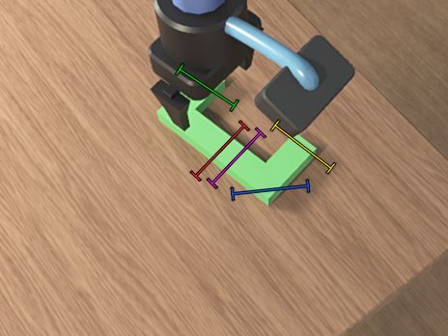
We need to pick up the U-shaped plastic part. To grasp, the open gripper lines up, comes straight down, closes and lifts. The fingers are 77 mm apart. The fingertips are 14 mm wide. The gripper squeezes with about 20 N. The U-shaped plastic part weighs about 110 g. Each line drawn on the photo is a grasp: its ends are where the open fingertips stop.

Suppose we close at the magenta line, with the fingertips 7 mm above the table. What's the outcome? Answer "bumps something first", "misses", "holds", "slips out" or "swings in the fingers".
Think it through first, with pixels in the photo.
Open fingertips: (212, 183) and (260, 132)
Way in: clear.
The fingers overlap it by 10 mm from their tips.
Width at the pads: 27 mm
Once gripped, the pads press on it head-on.
Weight: about 110 g
Center of mass: (229, 139), 24 mm horizontally from the middle of where it's gripped
The pads can hold that.
Answer: holds
